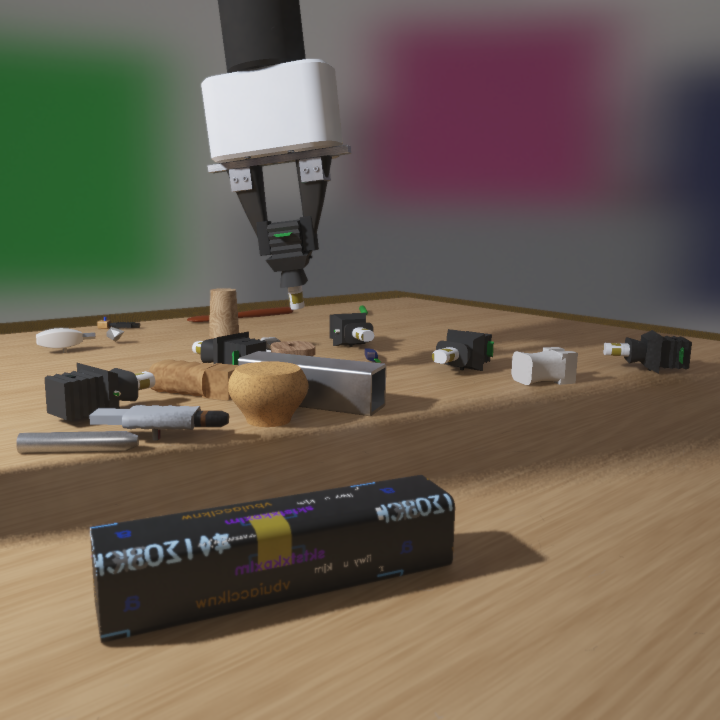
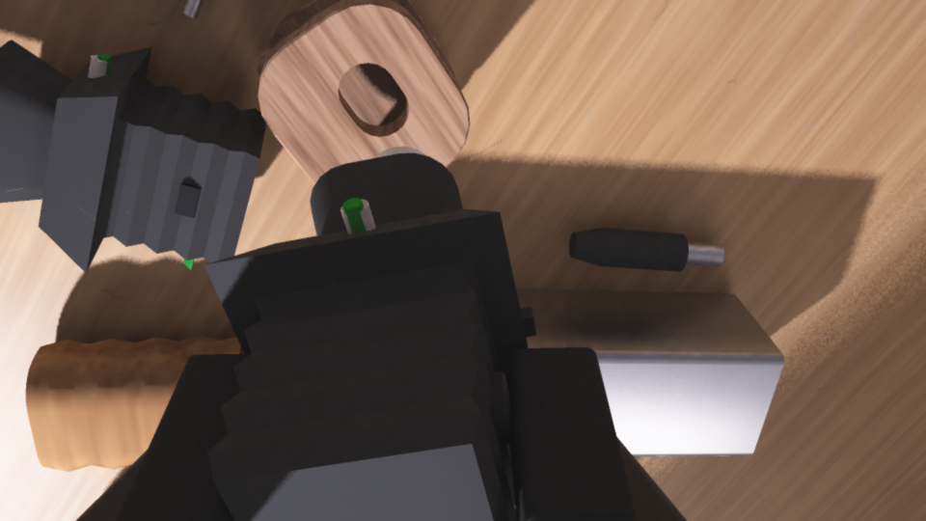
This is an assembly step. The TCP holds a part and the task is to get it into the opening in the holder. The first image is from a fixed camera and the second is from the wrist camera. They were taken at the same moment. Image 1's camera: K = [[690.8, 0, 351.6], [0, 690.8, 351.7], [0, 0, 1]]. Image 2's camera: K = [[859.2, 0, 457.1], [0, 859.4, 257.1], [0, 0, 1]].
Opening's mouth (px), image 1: [295, 345]
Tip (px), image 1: [297, 307]
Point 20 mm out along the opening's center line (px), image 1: [295, 320]
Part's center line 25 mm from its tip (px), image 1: [293, 276]
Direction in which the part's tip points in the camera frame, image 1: [0.13, 0.96, 0.25]
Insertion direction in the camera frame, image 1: [-0.01, 0.98, 0.20]
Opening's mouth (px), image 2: [374, 100]
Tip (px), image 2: [405, 185]
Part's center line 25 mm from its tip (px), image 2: [397, 279]
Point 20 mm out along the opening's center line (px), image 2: [379, 139]
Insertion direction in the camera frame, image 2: [-0.13, -0.48, 0.87]
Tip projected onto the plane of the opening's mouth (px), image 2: [392, 118]
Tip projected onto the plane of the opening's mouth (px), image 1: [297, 346]
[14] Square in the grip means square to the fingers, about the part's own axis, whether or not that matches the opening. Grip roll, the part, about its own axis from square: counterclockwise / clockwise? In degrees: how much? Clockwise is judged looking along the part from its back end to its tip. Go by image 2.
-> Counterclockwise, 11°
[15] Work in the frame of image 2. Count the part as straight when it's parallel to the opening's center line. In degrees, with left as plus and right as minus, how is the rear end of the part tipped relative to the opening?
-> +8°
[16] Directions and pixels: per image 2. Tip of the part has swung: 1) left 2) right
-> 2
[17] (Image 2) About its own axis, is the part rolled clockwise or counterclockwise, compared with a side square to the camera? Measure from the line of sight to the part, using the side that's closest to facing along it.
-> Counterclockwise
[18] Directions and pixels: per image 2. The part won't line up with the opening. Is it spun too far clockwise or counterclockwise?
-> It's spun 20° too far clockwise.
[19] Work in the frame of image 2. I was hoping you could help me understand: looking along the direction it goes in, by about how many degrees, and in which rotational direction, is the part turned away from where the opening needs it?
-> 20° clockwise
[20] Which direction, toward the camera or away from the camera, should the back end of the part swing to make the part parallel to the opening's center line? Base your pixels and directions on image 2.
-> Toward
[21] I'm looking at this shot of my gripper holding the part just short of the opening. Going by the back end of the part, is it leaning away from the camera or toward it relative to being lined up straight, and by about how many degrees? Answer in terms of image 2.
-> Away from the camera, 5°
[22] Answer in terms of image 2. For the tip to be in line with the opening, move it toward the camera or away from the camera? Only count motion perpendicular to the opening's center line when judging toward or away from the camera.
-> Toward
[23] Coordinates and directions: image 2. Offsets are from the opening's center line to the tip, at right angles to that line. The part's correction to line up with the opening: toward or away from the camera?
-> Toward
